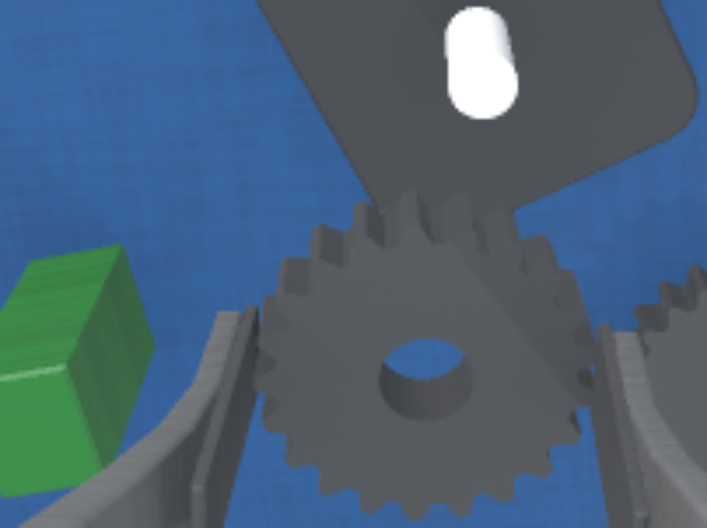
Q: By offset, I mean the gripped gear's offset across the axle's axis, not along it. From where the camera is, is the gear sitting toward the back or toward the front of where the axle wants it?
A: back

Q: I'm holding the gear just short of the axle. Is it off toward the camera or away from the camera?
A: It's off away from the camera.

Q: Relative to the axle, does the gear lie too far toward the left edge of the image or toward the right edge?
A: It lies too far toward the left edge.

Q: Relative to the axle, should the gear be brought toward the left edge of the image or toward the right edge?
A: It should be brought toward the right edge.

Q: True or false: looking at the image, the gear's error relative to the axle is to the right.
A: False
